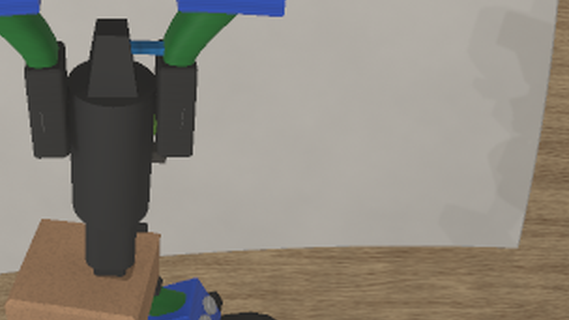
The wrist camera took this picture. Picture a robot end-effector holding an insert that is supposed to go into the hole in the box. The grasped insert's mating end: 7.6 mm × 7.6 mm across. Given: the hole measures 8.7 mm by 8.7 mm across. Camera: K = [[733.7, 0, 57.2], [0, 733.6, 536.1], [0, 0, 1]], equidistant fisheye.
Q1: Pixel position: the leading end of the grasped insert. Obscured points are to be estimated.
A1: (109, 265)
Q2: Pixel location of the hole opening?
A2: (115, 266)
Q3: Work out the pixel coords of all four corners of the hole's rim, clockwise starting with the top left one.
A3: (101, 251), (137, 256), (130, 281), (93, 275)
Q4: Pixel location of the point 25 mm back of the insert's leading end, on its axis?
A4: (110, 184)
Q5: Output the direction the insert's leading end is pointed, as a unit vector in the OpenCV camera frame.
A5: [0.04, 0.38, 0.92]
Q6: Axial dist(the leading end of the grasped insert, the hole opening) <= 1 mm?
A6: yes
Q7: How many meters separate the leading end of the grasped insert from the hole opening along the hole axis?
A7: 0.0009 m
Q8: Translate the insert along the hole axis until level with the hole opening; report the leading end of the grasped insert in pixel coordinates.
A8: (109, 267)
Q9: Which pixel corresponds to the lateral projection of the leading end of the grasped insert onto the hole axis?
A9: (115, 263)
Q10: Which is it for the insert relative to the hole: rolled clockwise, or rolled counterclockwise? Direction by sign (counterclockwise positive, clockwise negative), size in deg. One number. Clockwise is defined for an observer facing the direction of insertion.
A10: +13
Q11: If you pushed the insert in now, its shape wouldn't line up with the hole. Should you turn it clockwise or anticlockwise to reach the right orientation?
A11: Turn it clockwise.
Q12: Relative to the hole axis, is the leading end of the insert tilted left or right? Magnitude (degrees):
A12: 2 degrees left
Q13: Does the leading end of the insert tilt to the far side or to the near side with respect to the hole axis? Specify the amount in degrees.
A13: 3 degrees to the far side
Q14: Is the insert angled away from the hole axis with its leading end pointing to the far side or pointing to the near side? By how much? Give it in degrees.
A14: 3 degrees to the far side
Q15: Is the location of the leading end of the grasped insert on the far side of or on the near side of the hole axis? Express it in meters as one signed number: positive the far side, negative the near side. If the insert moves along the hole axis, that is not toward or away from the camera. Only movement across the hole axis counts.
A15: -0.0006
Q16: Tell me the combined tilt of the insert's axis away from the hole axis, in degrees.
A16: 4
